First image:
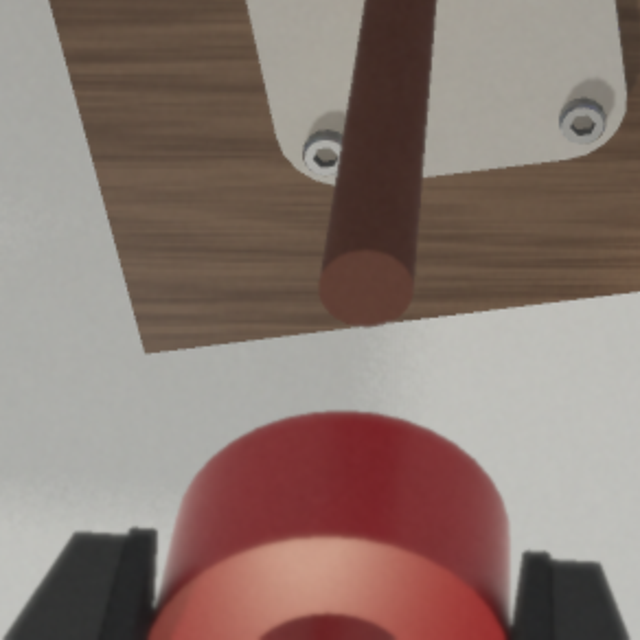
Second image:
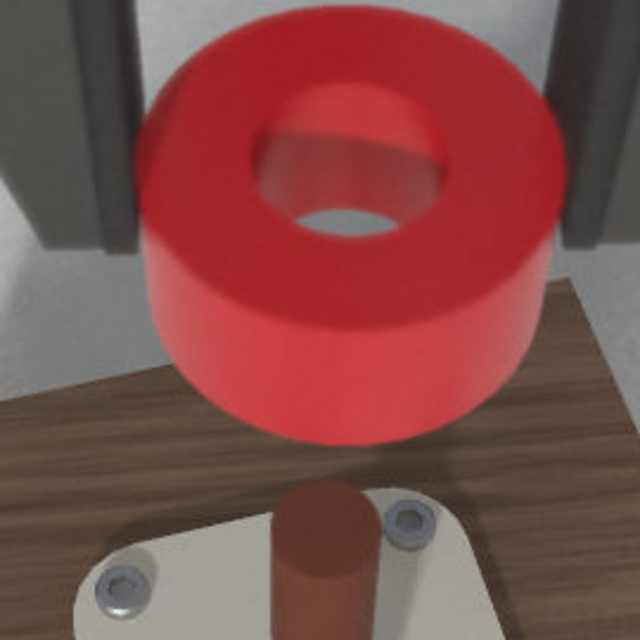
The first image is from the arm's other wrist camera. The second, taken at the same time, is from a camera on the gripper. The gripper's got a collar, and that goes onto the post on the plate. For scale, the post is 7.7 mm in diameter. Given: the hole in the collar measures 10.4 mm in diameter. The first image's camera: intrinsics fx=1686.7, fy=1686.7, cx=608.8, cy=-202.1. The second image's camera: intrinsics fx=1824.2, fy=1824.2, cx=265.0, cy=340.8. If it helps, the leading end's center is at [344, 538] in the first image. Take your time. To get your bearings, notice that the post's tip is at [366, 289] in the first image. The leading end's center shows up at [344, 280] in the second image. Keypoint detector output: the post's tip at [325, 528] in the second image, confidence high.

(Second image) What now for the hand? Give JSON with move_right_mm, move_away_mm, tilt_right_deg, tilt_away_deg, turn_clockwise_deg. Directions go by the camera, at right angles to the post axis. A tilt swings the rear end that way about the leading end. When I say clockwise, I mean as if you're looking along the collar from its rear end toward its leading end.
{"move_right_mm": -0.5, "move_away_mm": -1.0, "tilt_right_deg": 0, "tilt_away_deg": 0, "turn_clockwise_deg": 0}
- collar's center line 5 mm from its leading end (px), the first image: [336, 599]
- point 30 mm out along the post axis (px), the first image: [330, 586]
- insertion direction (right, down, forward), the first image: [-0.06, -0.38, 0.92]
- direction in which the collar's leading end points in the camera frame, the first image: [-0.05, -0.38, 0.92]
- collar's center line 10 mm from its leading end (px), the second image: [349, 165]
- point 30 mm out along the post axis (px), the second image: [336, 261]
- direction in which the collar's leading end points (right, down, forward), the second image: [0.01, 0.57, 0.82]
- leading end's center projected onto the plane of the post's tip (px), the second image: [333, 515]
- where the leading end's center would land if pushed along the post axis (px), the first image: [373, 279]

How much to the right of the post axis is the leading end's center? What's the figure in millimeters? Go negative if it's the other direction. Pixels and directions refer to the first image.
+0.5
